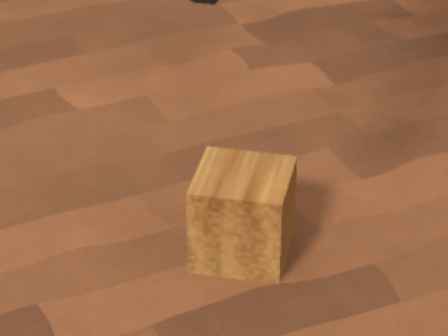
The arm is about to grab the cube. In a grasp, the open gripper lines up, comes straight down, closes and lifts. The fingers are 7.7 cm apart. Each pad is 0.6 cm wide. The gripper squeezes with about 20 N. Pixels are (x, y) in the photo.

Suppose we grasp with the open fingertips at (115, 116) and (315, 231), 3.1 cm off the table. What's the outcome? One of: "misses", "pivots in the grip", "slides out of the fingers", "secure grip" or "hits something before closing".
misses
